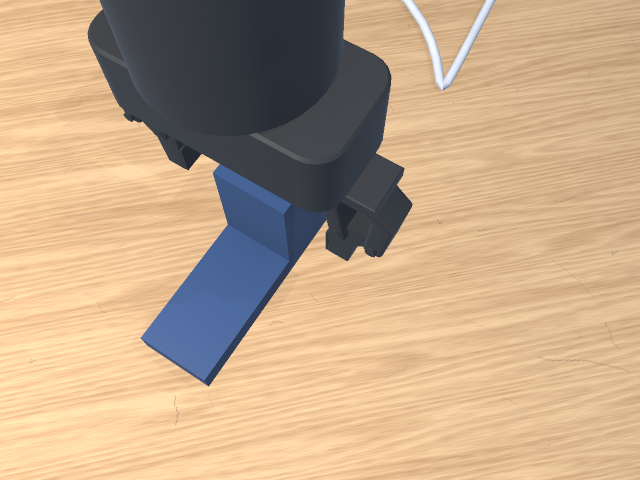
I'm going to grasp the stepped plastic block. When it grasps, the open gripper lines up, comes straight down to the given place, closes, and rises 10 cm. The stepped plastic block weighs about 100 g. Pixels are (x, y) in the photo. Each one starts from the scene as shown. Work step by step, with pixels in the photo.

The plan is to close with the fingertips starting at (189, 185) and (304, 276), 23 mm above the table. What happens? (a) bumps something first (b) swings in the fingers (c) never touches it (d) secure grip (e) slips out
Way in: clear.
The fingers overlap it by 37 mm from their tips.
Width at the pads: 34 mm
Once gripped, the pads press on it head-on.
Weight: about 100 g
Center of mass: (265, 218), 8 mm horizontally from the middle of where it's gripped
The pads can hold that.
Answer: d

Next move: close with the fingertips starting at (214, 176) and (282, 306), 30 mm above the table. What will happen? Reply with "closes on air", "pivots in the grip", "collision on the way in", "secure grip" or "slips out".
Way in: clear.
The fingers overlap it by 30 mm from their tips.
They meet a corner or a slope.
That's too steep for friction to hold.
Answer: slips out

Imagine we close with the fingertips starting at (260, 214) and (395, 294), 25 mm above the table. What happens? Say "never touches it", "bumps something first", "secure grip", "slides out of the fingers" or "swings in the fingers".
Way in: a finger hits the stepped plastic block at (244, 184).
Answer: bumps something first

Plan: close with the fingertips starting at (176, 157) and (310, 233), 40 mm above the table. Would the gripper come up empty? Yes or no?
Way in: clear.
The fingers overlap it by 20 mm from their tips.
Width at the pads: 34 mm
Once gripped, the pads press on it head-on.
Weight: about 100 g
Center of mass: (265, 218), 2 mm horizontally from the middle of where it's gripped
The pads can hold that.
Answer: No

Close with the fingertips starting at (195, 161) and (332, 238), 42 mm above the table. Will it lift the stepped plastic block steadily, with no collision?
Way in: clear.
The fingers overlap it by 18 mm from their tips.
Width at the pads: 34 mm
Once gripped, the pads press on it head-on.
Weight: about 100 g
Center of mass: (265, 218), 0 mm horizontally from the middle of where it's gripped
The pads can hold that.
Answer: Yes.

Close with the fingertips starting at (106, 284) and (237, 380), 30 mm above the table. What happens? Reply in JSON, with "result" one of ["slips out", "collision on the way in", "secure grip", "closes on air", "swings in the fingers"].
Way in: clear.
Between the pads: nothing. They close 18 mm short of it.
Answer: {"result": "closes on air"}

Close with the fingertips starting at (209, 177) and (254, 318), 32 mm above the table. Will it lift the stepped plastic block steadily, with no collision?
Way in: clear.
The fingers overlap it by 29 mm from their tips.
They only catch its edge, so the first finger pushes it aside.
Answer: No

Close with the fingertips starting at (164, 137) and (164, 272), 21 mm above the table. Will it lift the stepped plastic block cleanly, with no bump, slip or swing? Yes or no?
Way in: clear.
Between the pads: nothing. They close 22 mm to the side of it.
Answer: No
